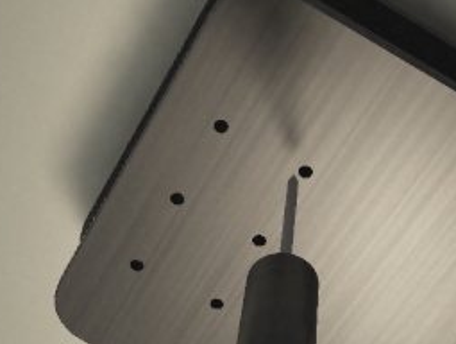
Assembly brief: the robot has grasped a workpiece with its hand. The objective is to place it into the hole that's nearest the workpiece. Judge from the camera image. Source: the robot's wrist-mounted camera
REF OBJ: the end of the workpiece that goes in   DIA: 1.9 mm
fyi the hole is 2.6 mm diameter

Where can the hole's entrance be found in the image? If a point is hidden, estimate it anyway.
(305, 172)

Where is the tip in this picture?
(293, 174)

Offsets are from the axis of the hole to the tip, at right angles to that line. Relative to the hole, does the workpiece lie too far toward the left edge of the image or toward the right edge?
It lies too far toward the left edge.

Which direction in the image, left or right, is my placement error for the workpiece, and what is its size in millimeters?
Left, 2.0 mm

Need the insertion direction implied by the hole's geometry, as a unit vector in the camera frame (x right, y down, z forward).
[0.01, -0.54, 0.84]

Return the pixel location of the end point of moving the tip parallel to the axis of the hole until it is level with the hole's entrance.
(295, 163)

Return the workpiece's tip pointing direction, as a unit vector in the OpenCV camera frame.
[0.01, -0.54, 0.84]

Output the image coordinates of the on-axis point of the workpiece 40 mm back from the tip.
(279, 311)

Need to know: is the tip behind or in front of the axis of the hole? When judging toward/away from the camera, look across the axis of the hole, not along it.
in front

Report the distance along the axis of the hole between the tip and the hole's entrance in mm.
4.1 mm

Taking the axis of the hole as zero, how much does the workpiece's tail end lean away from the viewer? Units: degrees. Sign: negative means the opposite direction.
0

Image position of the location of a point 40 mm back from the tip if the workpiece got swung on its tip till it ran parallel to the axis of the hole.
(279, 311)
